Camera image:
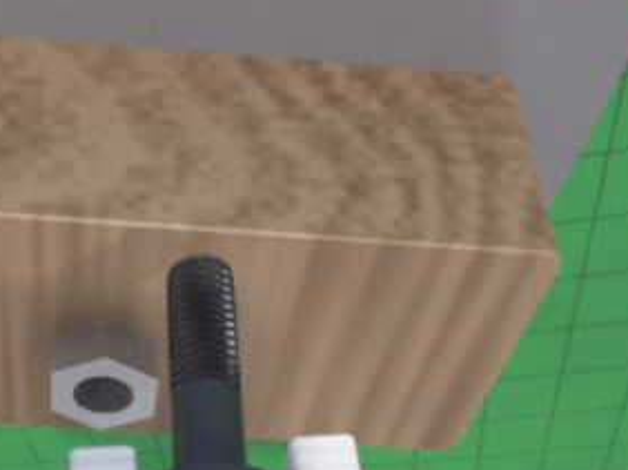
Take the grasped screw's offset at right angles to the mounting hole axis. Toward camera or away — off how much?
26.0 mm toward the camera.
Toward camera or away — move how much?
26.0 mm away from the camera.
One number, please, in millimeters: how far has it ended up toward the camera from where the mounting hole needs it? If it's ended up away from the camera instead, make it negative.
+26.0 mm
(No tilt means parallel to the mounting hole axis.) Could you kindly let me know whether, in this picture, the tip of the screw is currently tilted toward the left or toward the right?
The tip is tilted toward the left.
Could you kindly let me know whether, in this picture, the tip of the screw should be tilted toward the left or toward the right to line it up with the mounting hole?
The tip should be tilted toward the right.
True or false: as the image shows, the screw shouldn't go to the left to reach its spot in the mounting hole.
False
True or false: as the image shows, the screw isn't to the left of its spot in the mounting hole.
True
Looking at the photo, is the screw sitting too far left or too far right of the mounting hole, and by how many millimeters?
Too far right, 11.8 mm
